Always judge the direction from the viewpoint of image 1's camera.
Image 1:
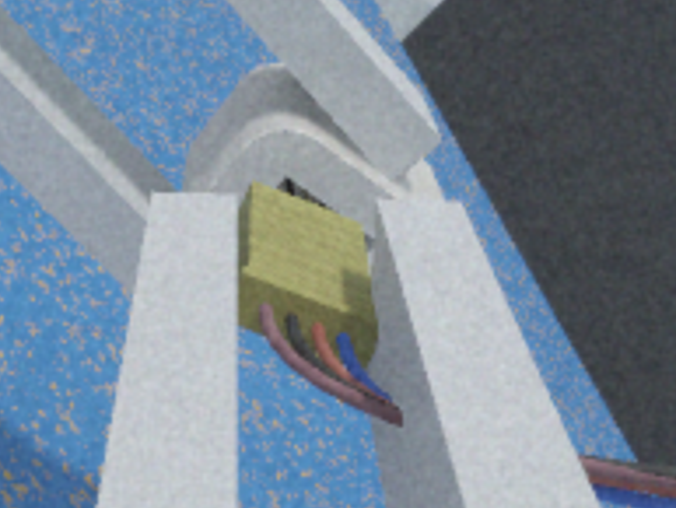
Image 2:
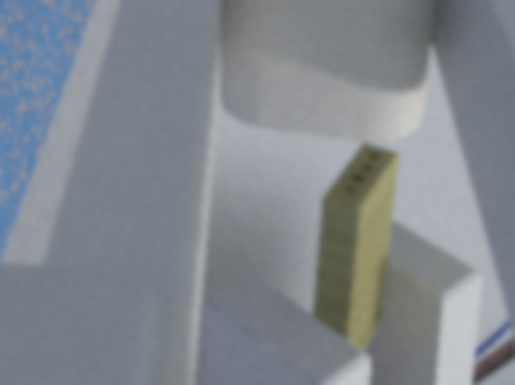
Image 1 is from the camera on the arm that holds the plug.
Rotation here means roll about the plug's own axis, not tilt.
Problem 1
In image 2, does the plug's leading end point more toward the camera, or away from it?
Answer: toward
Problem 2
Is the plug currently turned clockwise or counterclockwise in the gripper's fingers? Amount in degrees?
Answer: clockwise, 21°
